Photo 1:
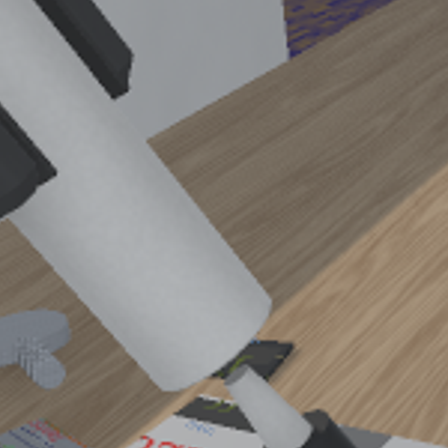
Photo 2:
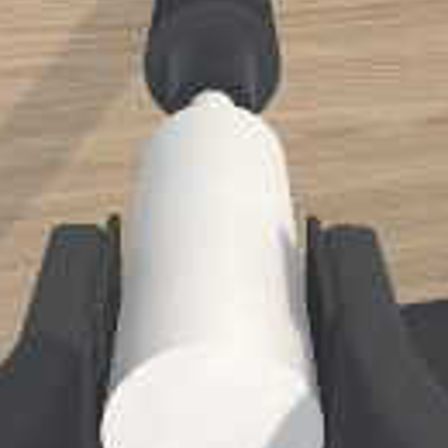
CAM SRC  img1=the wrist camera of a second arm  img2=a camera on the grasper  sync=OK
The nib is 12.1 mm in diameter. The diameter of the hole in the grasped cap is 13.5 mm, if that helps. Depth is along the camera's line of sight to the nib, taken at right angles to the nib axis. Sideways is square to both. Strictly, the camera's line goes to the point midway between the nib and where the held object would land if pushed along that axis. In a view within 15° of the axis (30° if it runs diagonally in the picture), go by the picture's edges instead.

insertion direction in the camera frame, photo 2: [0.01, -0.41, 0.91]
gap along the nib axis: 4.5 mm
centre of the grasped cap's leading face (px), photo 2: (213, 168)

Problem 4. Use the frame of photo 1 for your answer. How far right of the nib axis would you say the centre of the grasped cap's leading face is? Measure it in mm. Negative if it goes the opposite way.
0.5

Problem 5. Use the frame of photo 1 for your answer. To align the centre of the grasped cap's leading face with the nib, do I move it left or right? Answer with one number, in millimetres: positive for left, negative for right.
0.5
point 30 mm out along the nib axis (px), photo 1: (60, 167)
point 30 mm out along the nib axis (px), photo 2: (210, 285)
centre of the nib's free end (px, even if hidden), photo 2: (211, 148)

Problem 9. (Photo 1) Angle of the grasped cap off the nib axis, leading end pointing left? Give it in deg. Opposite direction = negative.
0.0
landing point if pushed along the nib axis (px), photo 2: (213, 152)
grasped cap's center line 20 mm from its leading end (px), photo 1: (99, 205)
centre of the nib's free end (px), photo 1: (236, 375)
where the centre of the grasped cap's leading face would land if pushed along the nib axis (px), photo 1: (240, 372)
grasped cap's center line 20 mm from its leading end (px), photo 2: (213, 258)
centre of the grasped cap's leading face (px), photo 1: (216, 343)
